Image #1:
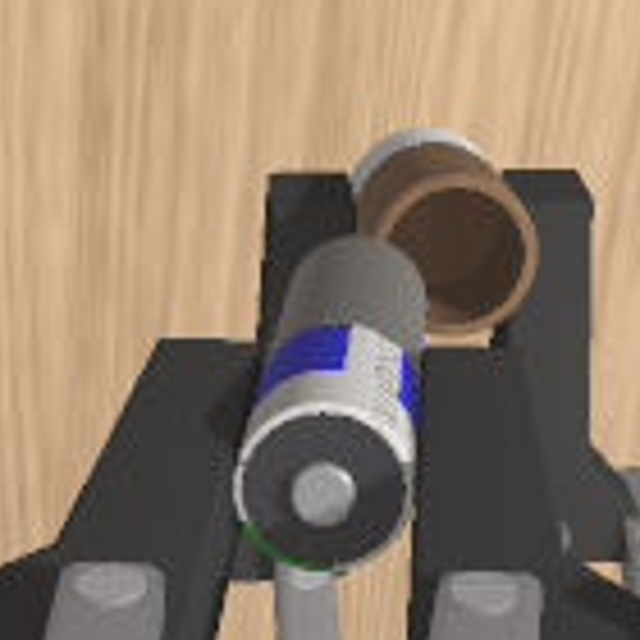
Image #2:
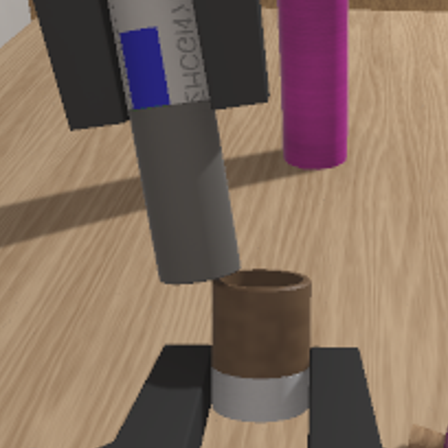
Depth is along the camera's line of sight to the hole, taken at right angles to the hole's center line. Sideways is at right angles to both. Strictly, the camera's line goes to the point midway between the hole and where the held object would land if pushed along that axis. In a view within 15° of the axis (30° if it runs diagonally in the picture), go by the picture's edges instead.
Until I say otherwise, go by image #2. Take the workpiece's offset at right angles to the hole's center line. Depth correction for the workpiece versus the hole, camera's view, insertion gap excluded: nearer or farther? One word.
farther
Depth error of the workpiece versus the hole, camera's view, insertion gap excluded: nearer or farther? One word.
nearer
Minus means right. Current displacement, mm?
11 mm
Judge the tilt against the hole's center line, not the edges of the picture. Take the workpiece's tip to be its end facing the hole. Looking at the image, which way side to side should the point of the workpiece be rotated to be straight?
Left
